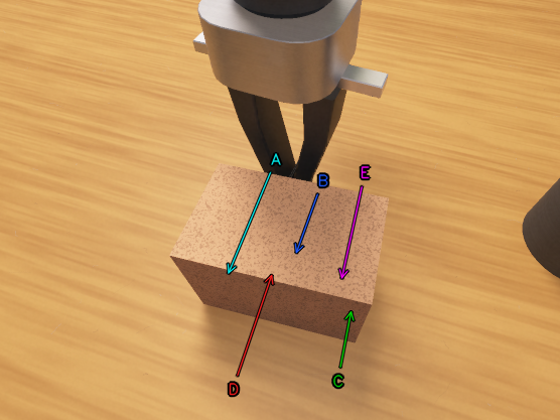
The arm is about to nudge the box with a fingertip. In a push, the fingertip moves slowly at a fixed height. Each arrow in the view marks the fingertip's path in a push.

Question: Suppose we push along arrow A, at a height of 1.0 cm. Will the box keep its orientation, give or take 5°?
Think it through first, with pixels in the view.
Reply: The push goes from (270, 172) to (228, 272).
In the view, it goes mostly down.
The center of mass is at (288, 255). Projected to the push's height, it's at (290, 272).
The push's line passes left of the center of mass.
Pushing down, left of the center of mass, turns it counterclockwise.
Answer: No
